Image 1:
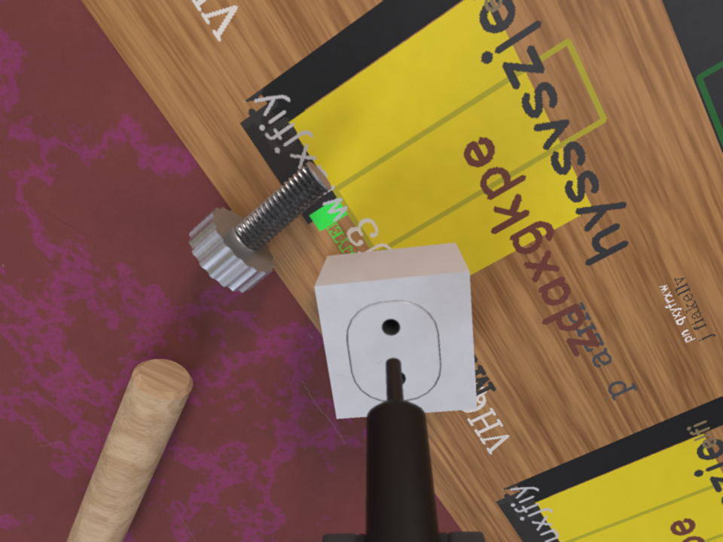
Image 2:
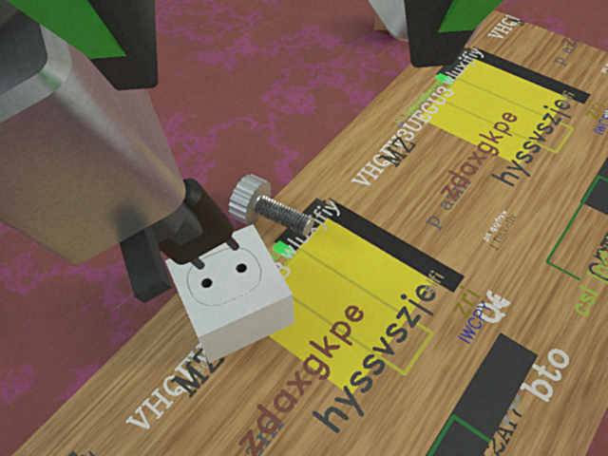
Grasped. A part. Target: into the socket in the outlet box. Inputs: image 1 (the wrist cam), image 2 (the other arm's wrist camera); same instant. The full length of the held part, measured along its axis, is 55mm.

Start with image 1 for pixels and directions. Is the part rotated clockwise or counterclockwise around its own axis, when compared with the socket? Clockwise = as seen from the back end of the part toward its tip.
clockwise
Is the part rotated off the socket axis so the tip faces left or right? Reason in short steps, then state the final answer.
Tip at (394,384)
30 mm back along its center line: (399,482)
If it were straight, that would be at (395,456)
The difference has a component of 4.0 px right
At about 4.26 px/mm, that's 4.0 / 4.26 = 0.9 mm
Its back end leans asin(0.9 / 30) = 2° that way, so its tip points left
Answer: left
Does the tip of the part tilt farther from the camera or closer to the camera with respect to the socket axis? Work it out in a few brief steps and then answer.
Tip at (394,384)
30 mm back along its center line: (399,482)
If it were straight, that would be at (395,456)
The difference has a component of 29.7 px farther from the camera
At about 3.42 px/mm, that's 29.7 / 3.42 = 8.7 mm
Its back end leans asin(8.7 / 30) = 17° that way, so its tip points closer to the camera
Answer: closer
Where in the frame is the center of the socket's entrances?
(394,353)
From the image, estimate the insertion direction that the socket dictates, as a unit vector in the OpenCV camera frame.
[0.06, -0.33, 0.94]
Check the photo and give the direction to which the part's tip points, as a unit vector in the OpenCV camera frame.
[0.02, -0.59, 0.81]
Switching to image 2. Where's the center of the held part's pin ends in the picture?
(218,256)
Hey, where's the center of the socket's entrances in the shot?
(224,275)
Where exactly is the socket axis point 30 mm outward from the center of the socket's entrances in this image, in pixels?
(215,242)
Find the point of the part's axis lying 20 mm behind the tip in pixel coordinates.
(200,239)
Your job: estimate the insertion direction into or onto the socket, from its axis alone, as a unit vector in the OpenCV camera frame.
[0.02, 0.58, 0.81]
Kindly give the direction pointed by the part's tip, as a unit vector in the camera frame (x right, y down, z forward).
[0.27, 0.44, 0.85]
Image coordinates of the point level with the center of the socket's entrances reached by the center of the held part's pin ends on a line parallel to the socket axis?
(223,275)
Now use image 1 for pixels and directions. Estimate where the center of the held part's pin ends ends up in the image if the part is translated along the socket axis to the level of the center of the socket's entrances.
(393,354)
